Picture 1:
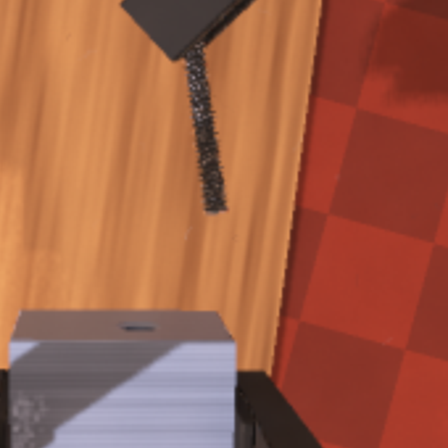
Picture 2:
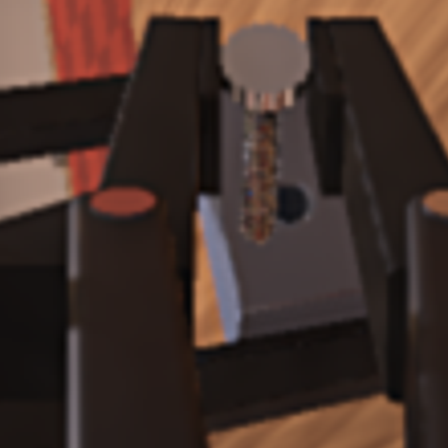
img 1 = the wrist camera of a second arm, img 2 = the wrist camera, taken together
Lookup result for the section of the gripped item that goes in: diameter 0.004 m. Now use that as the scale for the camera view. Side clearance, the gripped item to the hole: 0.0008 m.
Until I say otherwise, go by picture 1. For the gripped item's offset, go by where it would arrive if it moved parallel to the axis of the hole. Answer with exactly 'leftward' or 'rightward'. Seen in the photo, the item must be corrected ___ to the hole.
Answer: leftward
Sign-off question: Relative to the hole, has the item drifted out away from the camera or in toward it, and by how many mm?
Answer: In toward the camera, 6.5 mm
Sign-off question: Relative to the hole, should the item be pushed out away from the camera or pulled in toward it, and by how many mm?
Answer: Out away from the camera, 6.5 mm
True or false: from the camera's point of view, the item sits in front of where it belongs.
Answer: True
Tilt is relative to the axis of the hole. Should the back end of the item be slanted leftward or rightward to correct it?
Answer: It should be slanted rightward.
